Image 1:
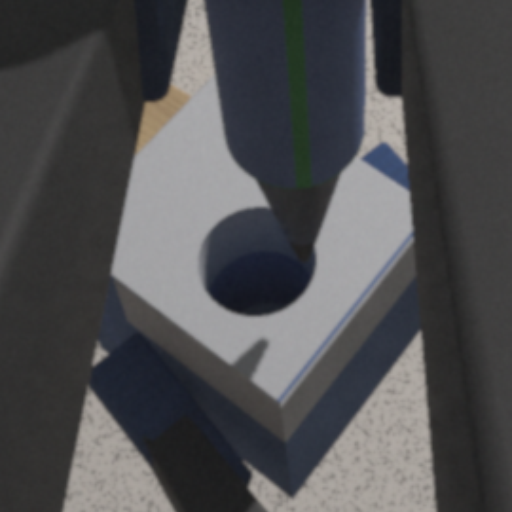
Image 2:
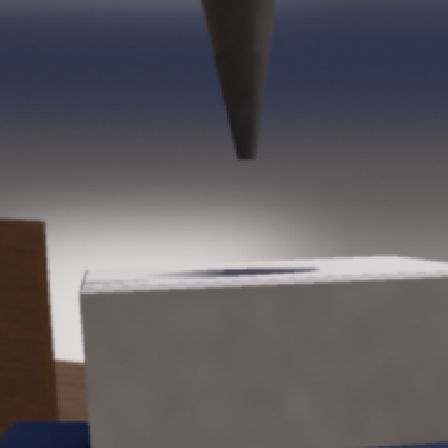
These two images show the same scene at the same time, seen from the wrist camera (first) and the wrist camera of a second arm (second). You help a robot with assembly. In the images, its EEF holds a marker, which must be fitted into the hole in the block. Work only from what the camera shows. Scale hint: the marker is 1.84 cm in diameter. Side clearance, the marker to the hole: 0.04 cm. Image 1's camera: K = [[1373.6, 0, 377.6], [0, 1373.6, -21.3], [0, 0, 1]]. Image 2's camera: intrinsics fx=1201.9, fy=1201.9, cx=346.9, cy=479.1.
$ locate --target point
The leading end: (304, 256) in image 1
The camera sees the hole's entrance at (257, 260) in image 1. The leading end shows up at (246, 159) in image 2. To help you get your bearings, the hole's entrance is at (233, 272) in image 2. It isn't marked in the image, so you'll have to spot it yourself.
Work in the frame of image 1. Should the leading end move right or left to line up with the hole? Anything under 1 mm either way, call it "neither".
left
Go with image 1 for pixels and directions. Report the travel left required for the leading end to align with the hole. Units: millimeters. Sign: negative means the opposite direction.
7.4
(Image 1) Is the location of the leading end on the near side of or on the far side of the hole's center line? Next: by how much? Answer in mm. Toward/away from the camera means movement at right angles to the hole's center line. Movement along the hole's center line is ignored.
5.8 mm to the near side
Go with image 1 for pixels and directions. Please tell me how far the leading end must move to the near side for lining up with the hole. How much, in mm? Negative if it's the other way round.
-5.8
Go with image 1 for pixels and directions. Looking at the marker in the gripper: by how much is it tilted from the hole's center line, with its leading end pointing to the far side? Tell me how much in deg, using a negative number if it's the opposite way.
0
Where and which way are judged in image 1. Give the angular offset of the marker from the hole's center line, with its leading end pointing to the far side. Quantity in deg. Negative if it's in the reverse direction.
0
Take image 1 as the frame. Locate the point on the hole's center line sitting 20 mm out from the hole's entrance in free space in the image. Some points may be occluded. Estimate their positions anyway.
(249, 203)
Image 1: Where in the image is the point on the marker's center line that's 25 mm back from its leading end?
(298, 179)
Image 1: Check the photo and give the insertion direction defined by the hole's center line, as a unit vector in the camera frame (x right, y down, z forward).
[-0.01, 0.59, 0.80]
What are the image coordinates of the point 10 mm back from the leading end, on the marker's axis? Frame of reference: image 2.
(241, 55)
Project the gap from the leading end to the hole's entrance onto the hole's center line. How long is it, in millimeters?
11.5 mm
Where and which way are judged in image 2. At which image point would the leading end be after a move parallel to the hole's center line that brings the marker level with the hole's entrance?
(252, 275)
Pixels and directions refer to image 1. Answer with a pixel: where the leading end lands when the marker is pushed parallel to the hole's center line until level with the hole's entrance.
(306, 288)
